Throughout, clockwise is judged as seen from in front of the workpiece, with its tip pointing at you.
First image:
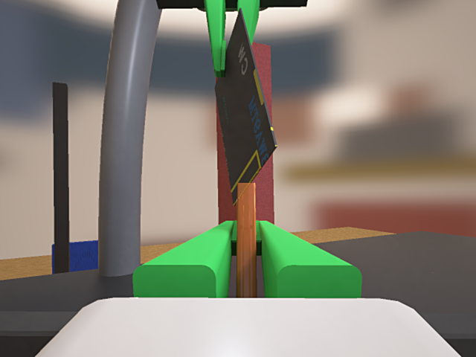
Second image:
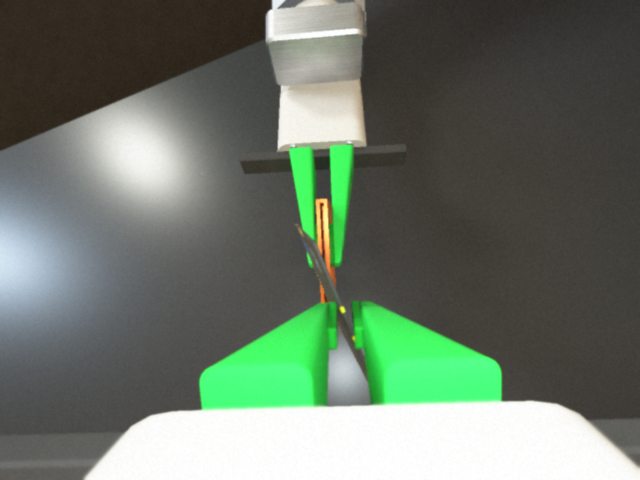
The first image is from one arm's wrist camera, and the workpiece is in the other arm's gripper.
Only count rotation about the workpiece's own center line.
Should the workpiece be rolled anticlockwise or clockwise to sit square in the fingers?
Anticlockwise
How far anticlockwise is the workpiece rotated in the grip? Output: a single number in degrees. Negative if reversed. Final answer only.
-20
